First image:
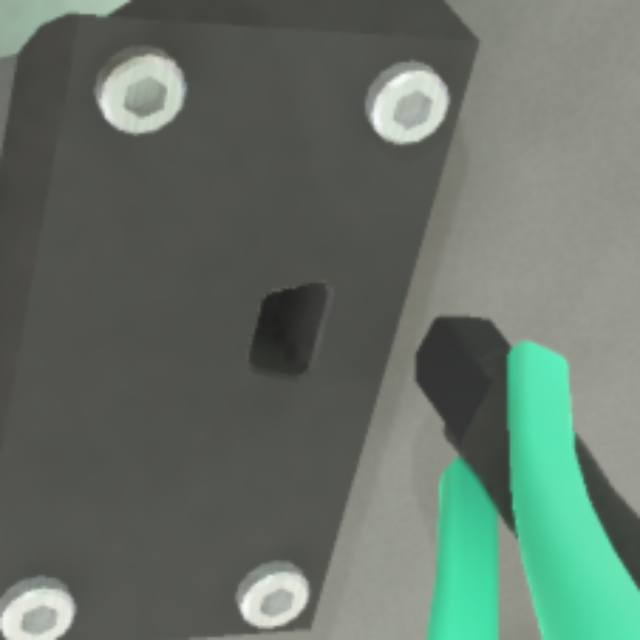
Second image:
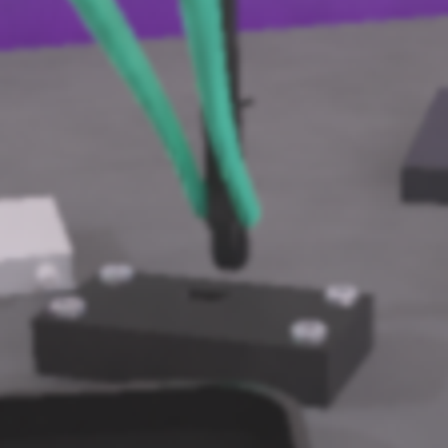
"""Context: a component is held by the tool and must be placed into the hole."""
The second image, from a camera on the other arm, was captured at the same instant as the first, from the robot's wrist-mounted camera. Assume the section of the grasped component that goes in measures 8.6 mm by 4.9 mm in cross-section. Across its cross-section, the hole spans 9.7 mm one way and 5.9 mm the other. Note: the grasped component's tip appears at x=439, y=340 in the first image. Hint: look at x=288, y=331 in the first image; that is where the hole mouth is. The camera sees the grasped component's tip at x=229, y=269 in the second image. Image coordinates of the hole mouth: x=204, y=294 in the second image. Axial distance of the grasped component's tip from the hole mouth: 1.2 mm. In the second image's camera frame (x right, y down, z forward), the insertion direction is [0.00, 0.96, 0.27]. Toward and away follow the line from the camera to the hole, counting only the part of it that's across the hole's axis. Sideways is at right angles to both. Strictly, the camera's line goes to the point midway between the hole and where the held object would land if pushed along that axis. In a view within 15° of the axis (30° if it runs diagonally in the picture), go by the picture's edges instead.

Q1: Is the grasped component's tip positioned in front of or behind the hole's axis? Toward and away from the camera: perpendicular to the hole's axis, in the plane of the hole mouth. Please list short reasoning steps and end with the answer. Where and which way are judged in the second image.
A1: The second image: tip at x=229, y=269, hole at x=204, y=294
The first image: tip at x=439, y=340, hole at x=288, y=331
Let g be the gap along the axis, d the offset away from the second image's camera, and s the offset to the right in the second image
s ≈ 5.5 mm
In the second image it looks 5.4 mm out along the axis: 0.94 g + 0.33 d = 5.4
In the first image it looks 11.0 mm across the axis (right is positive): 0.96 d - 0.28 s = 11.0
Solving: g = 1.2 mm, d = 13.1 mm
Final answer: Behind
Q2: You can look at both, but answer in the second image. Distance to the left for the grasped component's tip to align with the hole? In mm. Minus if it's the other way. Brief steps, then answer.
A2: Tip at x=229, y=269, hole at x=204, y=294
Gap along the axis ≈ 1.2 mm
Pushed straight in, it lands at x=229, y=274
Its miss has a component of 25.5 px to the right
Scale that way ≈ 4.62 px/mm
Offset = 25.5 / 4.62 = 5.5 mm
Final answer: 5.5
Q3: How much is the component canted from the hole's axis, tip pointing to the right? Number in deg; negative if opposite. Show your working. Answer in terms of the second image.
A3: Tip at x=229, y=269
10 mm back along its center line: x=227, y=226
If it were straight, that would be at x=228, y=226
The difference has a component of 1.0 px to the left
At about 4.57 px/mm, that's 1.0 / 4.57 = 0.2 mm
Its rear end leans asin(0.2 / 10) = 1° that way, so its tip points to the right
Final answer: 1
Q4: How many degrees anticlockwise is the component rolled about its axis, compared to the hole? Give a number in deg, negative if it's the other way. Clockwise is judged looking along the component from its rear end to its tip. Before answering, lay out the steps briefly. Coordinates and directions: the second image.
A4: Across its tip, its midline runs from x=218, y=267 to x=240, y=271
Matched to the hole, that would run from x=216, y=268 to x=241, y=270
So it's rolled about 13° clockwise
Final answer: -13
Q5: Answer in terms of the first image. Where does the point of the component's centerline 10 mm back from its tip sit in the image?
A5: x=485, y=403
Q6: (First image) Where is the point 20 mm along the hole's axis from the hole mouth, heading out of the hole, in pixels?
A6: x=374, y=471
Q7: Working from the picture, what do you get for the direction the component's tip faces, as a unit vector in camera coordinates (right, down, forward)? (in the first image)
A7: [-0.42, -0.56, 0.71]
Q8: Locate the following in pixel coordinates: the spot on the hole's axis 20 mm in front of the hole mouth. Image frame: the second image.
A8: x=201, y=204
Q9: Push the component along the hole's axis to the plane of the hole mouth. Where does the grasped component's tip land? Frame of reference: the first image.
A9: x=434, y=332
